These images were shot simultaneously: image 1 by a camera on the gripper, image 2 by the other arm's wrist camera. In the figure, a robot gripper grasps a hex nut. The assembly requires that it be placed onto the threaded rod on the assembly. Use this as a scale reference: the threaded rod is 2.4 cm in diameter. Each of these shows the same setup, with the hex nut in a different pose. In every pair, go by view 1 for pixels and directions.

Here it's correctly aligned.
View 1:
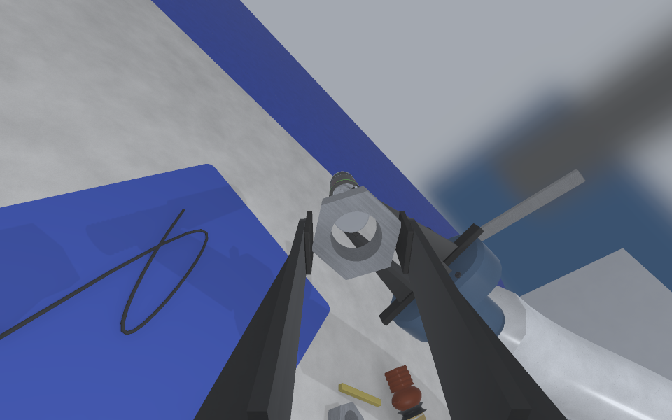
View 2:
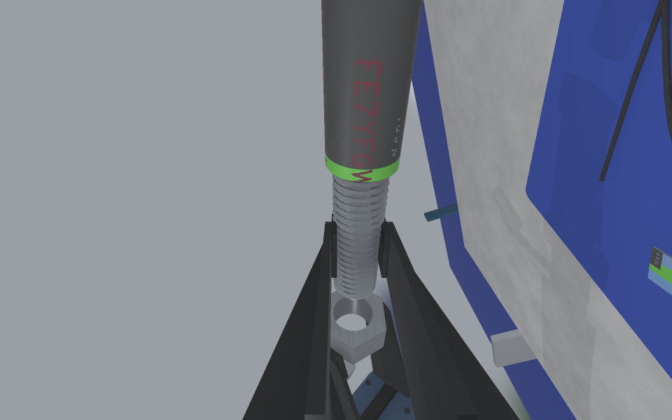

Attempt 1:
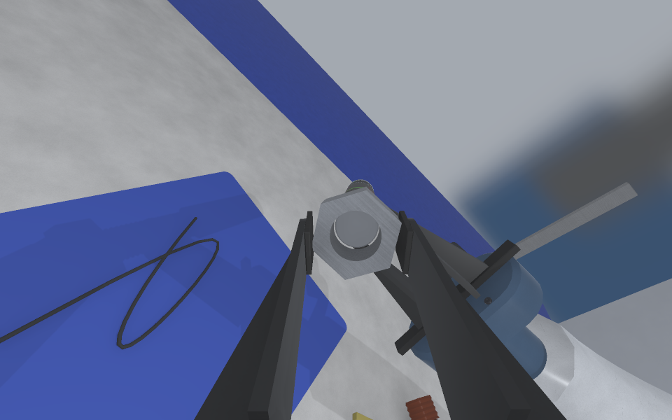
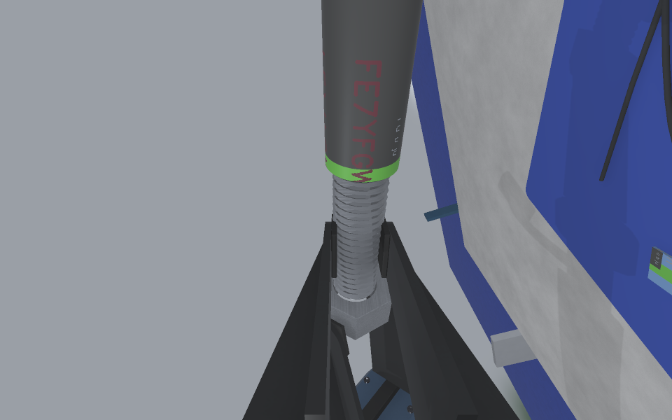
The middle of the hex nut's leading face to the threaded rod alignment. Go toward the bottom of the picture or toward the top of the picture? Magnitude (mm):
Up, 0.1 mm
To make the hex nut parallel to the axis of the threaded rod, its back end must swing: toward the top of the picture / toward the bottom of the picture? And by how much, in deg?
0 degrees
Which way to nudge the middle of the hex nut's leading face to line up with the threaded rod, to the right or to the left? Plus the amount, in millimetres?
0.0 mm
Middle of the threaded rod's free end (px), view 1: [356, 226]

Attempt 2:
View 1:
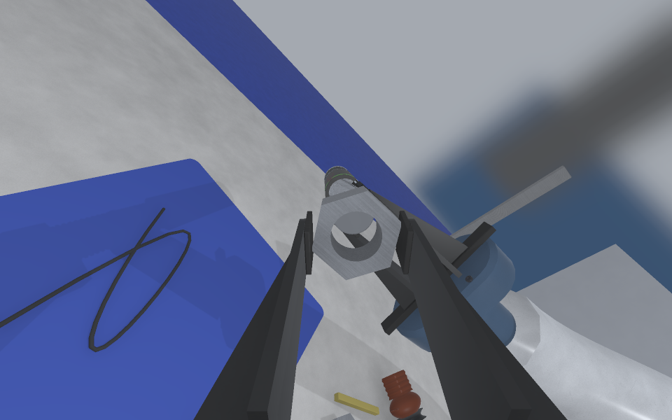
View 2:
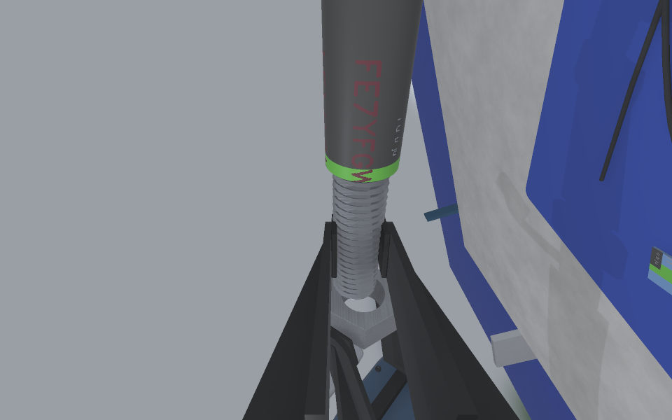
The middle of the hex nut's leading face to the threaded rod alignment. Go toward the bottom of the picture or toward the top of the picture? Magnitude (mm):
Up, 6.0 mm
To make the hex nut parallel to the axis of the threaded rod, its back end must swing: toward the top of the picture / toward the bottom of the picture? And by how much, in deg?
0 degrees
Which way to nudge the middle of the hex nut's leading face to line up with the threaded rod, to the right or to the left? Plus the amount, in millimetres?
0.0 mm
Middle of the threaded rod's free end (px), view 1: [353, 214]

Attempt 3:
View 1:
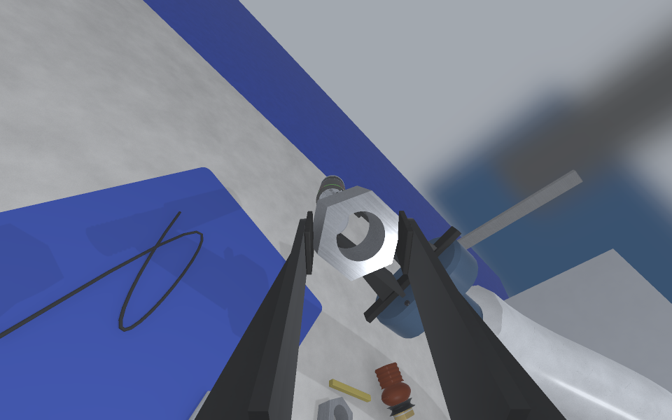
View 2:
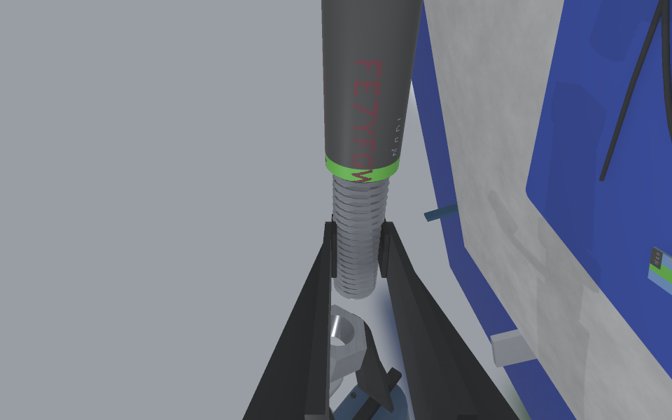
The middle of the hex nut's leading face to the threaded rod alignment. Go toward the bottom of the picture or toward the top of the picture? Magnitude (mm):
Down, 5.9 mm
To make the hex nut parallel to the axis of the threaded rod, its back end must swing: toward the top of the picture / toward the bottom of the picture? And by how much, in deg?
0 degrees
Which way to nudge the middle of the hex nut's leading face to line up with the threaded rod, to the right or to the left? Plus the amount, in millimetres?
Left, 9.1 mm
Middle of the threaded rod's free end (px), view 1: [331, 219]

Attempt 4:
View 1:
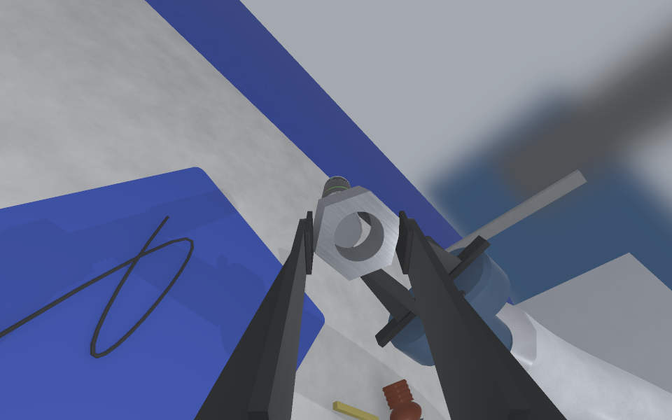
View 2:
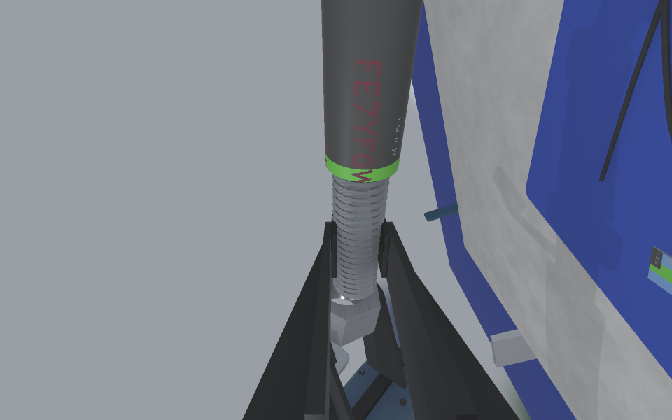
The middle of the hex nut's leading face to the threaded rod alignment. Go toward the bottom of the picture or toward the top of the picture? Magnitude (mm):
Down, 3.5 mm
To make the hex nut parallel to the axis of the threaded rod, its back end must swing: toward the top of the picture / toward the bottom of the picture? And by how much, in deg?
Up, 1 degree
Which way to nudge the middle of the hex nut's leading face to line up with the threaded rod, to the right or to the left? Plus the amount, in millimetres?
Left, 4.3 mm
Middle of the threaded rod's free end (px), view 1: [340, 230]
